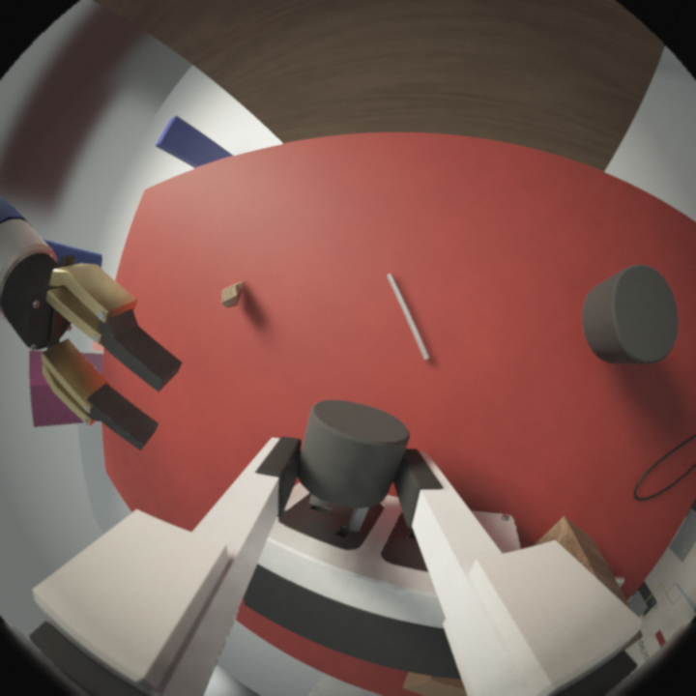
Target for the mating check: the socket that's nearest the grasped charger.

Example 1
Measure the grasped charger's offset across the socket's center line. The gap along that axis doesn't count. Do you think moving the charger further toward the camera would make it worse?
Yes
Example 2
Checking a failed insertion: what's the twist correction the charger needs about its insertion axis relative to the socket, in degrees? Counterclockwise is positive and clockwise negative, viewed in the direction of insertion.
-23°
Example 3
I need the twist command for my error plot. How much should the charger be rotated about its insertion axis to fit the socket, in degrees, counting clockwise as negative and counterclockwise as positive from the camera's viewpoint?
-23°
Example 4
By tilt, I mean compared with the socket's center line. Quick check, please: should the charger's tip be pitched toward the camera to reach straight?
Yes
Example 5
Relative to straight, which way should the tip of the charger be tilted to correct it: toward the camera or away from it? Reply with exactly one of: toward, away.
toward
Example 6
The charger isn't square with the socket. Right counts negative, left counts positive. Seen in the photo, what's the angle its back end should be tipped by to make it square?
9°
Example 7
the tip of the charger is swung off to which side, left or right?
left
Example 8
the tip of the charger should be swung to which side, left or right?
right
